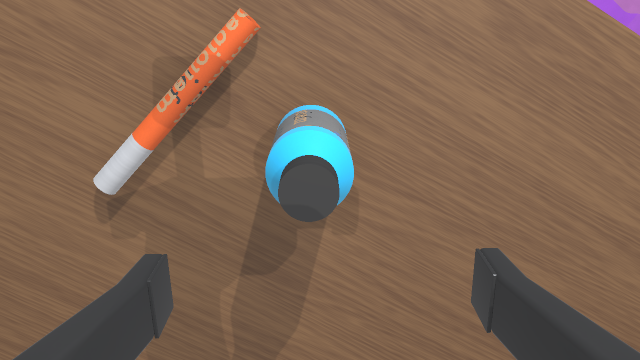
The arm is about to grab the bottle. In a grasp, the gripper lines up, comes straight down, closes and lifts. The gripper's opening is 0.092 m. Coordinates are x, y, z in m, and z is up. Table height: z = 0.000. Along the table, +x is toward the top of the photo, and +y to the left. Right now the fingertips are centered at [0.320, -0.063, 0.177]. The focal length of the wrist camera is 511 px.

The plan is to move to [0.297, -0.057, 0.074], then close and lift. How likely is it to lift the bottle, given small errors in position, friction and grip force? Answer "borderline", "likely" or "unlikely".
unlikely

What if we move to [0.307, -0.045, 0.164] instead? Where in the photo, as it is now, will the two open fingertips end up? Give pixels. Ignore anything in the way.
[132, 293] and [405, 289]

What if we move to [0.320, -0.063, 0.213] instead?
[130, 356] and [515, 349]
